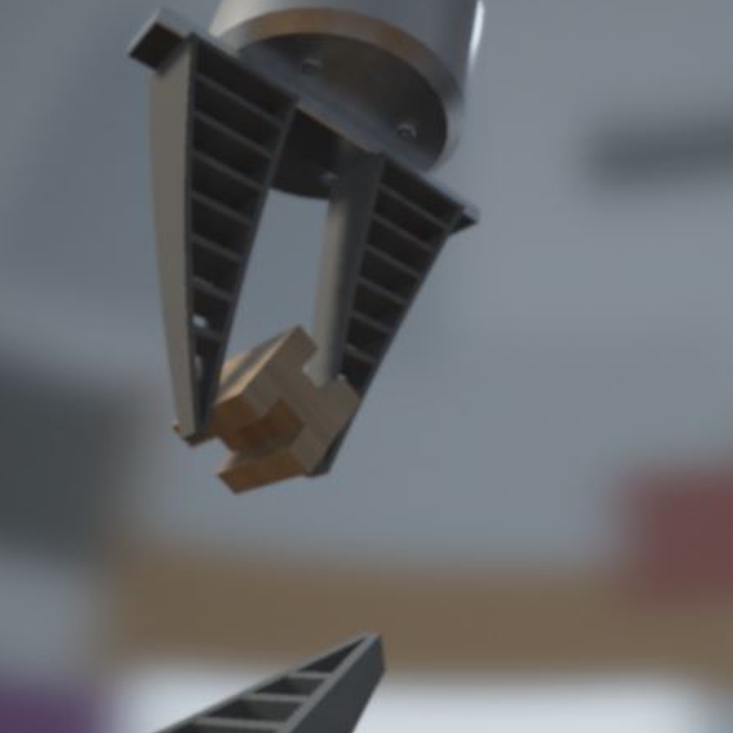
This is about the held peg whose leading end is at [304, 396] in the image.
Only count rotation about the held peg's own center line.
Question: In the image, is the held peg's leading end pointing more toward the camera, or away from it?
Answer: Toward
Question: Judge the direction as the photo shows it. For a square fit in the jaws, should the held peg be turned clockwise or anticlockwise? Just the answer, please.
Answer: Anticlockwise
